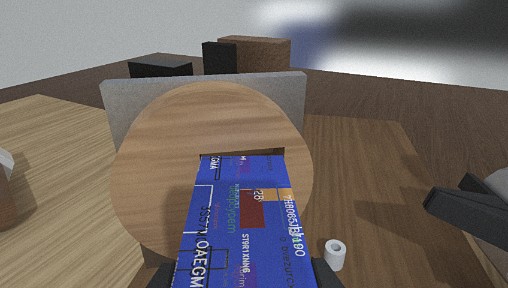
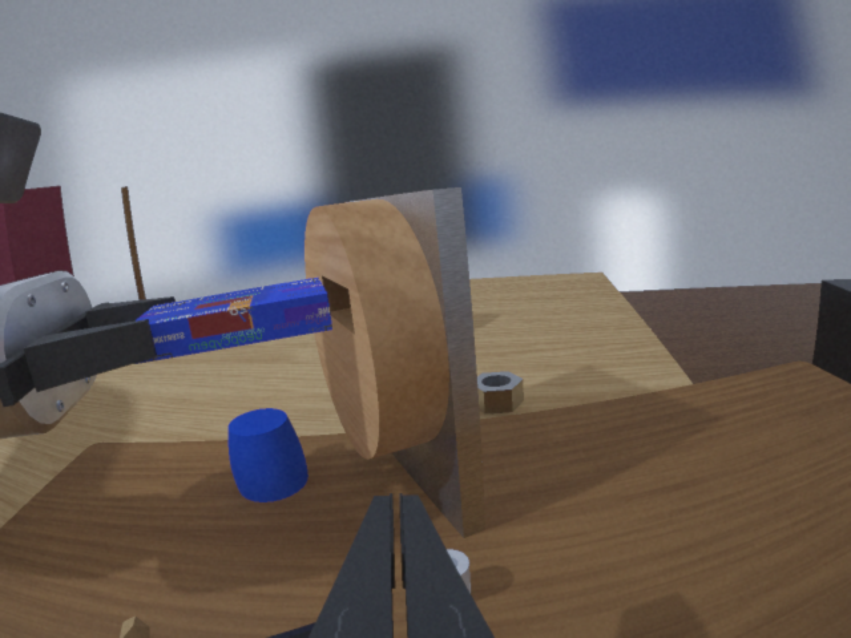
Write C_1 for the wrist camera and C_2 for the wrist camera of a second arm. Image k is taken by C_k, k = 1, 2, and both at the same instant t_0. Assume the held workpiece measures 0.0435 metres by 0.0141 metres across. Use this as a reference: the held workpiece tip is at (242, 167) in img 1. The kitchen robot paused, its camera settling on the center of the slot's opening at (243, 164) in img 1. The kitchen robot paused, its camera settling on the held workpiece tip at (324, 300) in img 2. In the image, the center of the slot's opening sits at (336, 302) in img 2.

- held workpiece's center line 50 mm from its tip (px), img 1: (243, 236)
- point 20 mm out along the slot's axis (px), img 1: (249, 185)
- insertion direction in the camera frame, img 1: [-0.18, -0.46, 0.87]
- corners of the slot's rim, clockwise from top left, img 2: (321, 275), (348, 288), (355, 334), (327, 312)
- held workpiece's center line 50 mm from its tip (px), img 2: (207, 321)
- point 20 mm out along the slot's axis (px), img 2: (289, 311)
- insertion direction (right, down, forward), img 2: [0.91, -0.19, 0.36]
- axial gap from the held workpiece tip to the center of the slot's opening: 4.6 mm
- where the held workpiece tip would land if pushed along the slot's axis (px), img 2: (335, 298)
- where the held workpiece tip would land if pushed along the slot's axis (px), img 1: (241, 162)
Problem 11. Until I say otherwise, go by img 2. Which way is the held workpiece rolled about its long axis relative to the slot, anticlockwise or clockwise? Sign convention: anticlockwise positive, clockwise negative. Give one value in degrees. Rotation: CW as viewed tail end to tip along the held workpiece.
0
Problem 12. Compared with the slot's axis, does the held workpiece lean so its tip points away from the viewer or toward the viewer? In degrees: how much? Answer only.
toward, 7 degrees
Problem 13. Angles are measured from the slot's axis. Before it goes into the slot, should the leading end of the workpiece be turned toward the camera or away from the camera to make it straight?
away
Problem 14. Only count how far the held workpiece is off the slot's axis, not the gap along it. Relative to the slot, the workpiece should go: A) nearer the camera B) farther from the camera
A
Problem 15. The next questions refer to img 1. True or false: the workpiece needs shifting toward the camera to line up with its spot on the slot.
False
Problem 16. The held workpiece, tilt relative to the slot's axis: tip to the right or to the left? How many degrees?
right, 7 degrees
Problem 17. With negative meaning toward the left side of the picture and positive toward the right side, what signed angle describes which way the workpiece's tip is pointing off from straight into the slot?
+7°
